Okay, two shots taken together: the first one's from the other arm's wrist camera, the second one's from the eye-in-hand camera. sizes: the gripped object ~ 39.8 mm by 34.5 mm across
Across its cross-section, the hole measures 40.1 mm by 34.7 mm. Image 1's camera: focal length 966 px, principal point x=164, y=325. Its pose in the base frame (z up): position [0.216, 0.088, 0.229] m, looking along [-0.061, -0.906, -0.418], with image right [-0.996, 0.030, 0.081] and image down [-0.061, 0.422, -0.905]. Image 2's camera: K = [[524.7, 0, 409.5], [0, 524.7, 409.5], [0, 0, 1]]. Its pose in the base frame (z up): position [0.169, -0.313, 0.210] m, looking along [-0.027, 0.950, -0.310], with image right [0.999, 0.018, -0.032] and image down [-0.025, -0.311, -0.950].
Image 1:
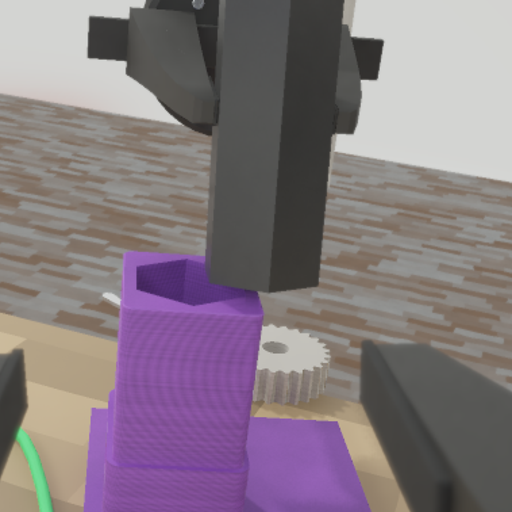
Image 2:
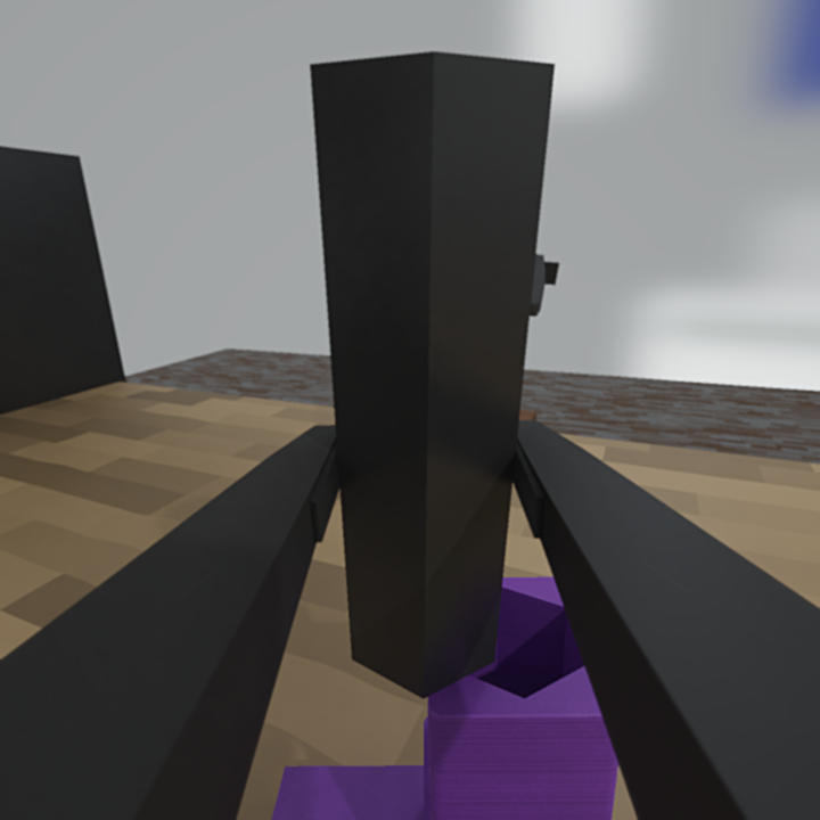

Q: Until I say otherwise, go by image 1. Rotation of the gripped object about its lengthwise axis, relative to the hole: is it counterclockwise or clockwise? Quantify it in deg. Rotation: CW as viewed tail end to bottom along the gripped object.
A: 0°
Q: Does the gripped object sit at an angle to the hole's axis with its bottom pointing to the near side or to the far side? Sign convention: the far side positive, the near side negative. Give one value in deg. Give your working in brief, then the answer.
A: If it were straight, the gripped object would be seen about 69° from end-on
It's seen about 76° from end-on
Its tail end leans 76 - 69 = 7° to the far side, so its bottom points to the near side
=> -7
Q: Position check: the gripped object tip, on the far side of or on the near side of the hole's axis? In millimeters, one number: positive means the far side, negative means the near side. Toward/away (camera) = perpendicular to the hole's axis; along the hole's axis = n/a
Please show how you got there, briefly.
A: Image 1: bottom at x=259, y=277, hole at x=189, y=281
Image 2: bottom at x=422, y=627, hole at x=510, y=634
Let g be the gap along the axis, d the offset away from image 1's camera, and s the offset to the right in image 1
s ≈ 22.4 mm
In image 1 it looks 3.5 mm out along the axis: 0.93 g + 0.37 d - 0.01 s = 3.5
In image 2 it looks -0.7 mm out along the axis: 0.76 g - 0.65 d - 0.04 s = -0.7
Solving: g = 2.8 mm, d = 3.0 mm
=> 3.0
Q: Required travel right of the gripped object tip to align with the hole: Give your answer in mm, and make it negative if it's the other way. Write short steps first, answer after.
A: Bottom at x=259, y=277, hole at x=189, y=281
Gap along the axis ≈ 2.9 mm
Pushed straight in, it lands at x=258, y=285
Its miss has a component of 68.9 px right
Scale that way ≈ 3.08 px/mm
Offset = 68.9 / 3.08 = 22.4 mm
=> -22.4
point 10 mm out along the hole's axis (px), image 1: x=192, y=252
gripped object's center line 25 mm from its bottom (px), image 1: x=265, y=200
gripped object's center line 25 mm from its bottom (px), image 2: x=423, y=551
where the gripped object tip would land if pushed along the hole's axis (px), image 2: x=423, y=636
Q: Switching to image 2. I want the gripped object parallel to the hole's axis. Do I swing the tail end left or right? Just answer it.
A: left
